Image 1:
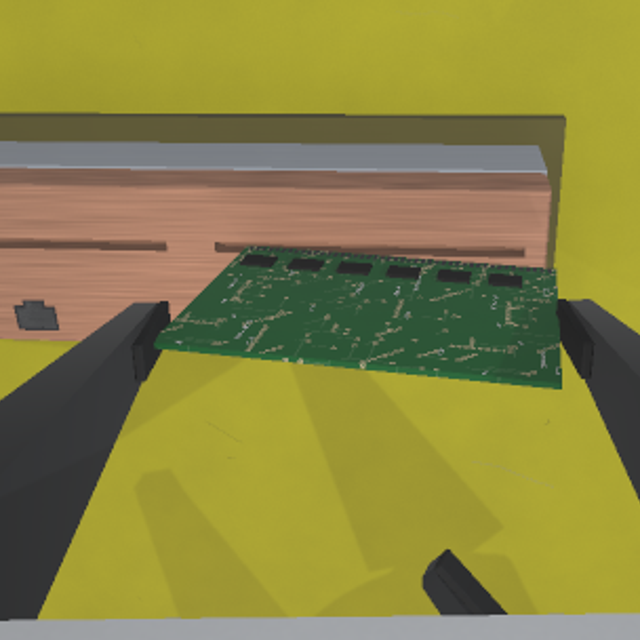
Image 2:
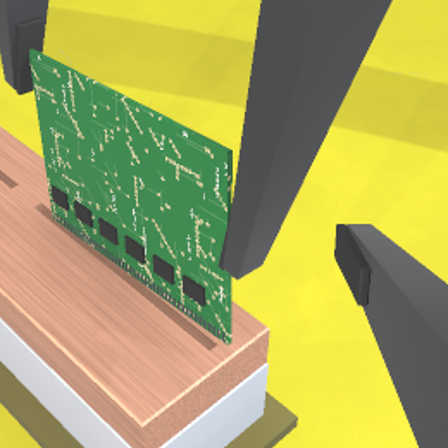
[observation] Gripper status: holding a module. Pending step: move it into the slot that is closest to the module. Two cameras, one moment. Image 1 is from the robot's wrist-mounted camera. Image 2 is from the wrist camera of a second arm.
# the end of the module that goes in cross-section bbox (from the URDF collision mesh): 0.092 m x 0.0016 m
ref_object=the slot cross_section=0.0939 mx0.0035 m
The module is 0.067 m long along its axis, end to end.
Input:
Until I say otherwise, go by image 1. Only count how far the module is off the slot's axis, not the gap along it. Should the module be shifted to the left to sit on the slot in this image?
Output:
Yes
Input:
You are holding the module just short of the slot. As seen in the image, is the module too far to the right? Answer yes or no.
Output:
Yes
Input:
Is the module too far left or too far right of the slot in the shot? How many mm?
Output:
Right, 9 mm
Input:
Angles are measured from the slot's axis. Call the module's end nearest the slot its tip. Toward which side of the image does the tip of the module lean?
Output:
Right
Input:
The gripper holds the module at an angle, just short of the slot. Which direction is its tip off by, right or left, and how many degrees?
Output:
Right, 6 degrees
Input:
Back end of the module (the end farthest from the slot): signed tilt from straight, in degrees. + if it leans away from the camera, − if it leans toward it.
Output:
-2°
